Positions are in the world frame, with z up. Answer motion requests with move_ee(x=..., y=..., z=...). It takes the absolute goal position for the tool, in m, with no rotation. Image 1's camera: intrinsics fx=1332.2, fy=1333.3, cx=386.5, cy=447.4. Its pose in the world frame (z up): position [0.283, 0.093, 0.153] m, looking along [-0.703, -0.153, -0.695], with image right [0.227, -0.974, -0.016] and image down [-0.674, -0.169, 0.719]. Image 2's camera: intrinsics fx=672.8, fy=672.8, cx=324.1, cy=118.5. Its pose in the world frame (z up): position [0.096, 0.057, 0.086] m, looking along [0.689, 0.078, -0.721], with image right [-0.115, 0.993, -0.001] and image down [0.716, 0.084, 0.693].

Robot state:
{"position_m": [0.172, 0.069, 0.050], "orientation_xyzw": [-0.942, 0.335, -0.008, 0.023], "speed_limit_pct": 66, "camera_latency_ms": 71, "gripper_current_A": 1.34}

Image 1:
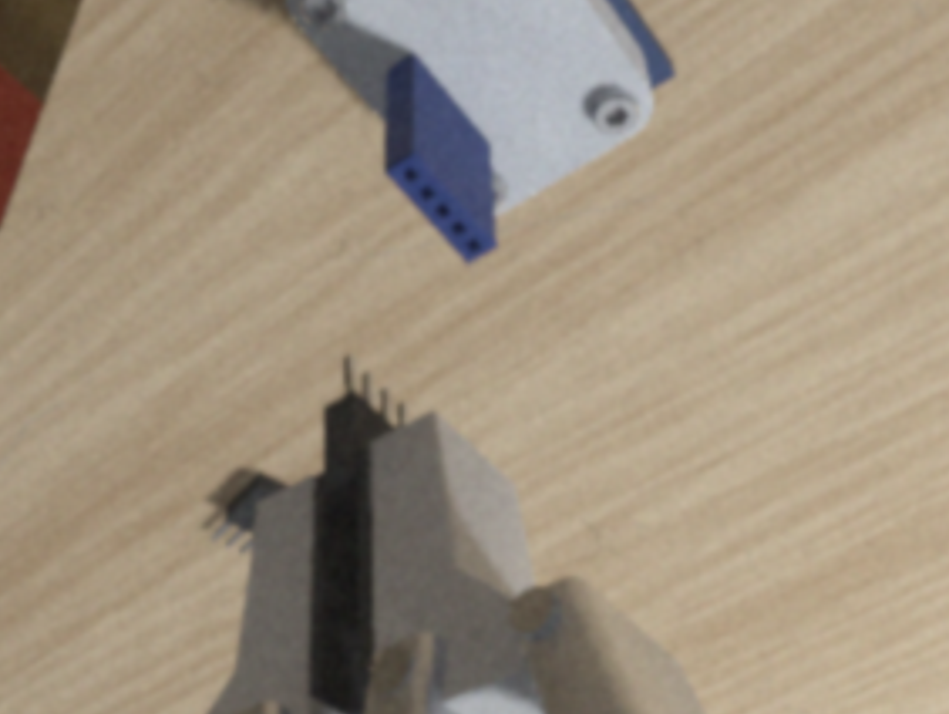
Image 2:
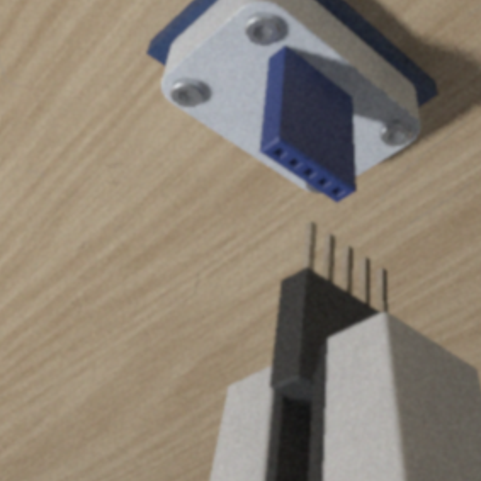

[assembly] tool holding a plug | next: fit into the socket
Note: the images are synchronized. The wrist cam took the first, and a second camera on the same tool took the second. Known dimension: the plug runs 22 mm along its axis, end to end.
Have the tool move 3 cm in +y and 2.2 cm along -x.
move_ee(x=0.150, y=0.099, z=0.050)
